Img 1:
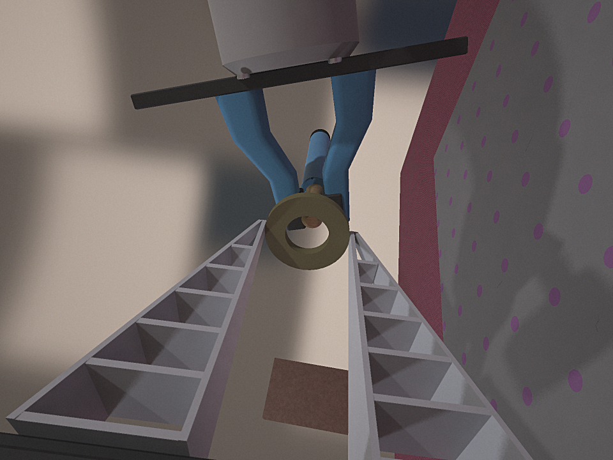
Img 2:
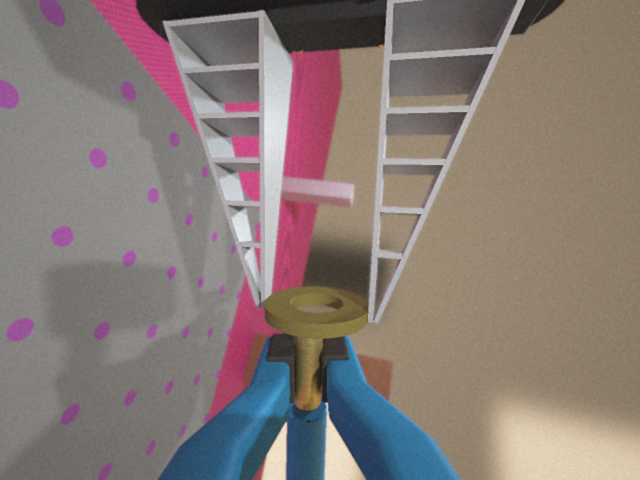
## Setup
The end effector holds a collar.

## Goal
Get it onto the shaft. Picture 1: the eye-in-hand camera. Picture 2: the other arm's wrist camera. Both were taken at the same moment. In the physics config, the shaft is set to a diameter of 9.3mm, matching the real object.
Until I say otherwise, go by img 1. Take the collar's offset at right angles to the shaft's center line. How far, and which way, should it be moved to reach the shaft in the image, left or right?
1.3 mm right
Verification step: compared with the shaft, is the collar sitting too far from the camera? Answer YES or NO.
YES
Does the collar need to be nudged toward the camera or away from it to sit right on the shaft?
Toward it
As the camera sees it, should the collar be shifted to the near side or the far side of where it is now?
the near side
